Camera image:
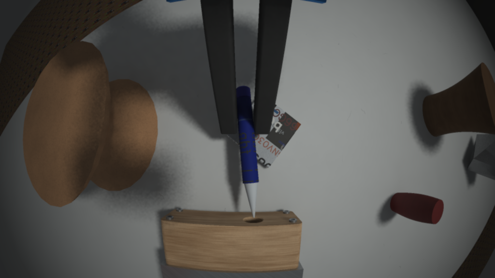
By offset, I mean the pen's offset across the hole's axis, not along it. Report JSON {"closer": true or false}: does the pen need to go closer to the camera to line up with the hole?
{"closer": false}
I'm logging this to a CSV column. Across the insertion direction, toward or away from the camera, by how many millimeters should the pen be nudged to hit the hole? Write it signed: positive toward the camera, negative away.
-3.5
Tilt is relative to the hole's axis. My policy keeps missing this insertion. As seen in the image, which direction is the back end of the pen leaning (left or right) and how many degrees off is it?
Left, 5 degrees
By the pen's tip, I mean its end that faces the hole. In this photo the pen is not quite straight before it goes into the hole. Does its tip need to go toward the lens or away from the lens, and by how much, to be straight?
Away from the lens, 3°
